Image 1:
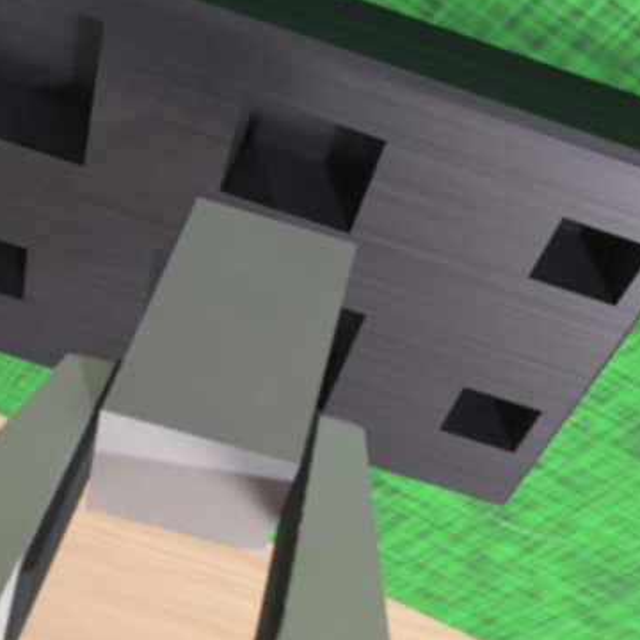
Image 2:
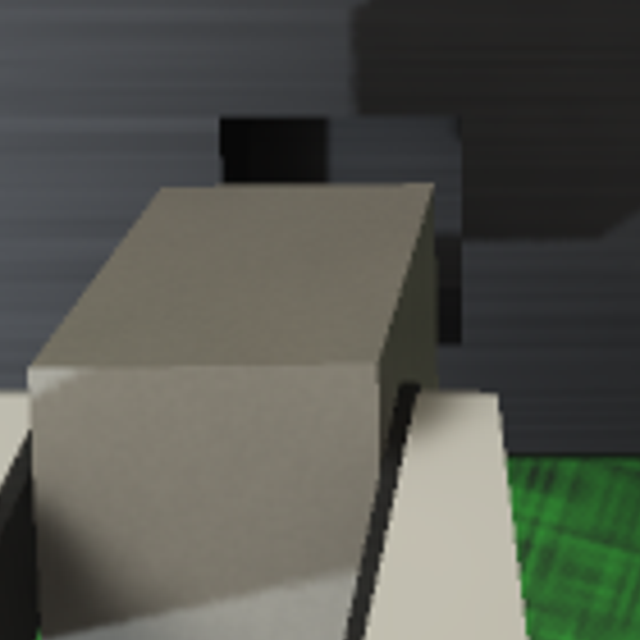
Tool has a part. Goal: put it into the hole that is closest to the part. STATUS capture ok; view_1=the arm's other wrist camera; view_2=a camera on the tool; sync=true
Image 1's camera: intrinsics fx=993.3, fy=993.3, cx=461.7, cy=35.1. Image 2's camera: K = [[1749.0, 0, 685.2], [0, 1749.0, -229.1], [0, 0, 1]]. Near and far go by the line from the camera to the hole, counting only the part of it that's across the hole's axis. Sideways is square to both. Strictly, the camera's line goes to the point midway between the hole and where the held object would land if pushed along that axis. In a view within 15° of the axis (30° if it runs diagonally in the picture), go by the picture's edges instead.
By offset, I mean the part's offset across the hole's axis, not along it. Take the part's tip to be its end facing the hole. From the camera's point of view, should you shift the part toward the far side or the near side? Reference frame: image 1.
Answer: The near side
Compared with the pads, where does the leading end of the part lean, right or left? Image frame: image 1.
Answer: right
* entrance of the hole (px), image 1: (299, 166)
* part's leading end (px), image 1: (263, 271)
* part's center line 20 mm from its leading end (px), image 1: (223, 384)
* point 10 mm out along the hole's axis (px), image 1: (284, 209)
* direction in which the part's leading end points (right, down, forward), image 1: [0.11, -0.58, 0.81]
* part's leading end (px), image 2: (302, 314)
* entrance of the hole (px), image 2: (342, 231)
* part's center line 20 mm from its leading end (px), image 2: (254, 423)
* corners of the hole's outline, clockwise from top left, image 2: (219, 116), (461, 115), (461, 344), (223, 345)
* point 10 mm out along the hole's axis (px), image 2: (327, 270)
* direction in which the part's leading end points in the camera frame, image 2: [-0.03, -0.12, 0.99]
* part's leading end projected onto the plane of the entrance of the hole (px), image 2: (338, 221)
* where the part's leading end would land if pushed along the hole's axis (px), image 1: (300, 171)
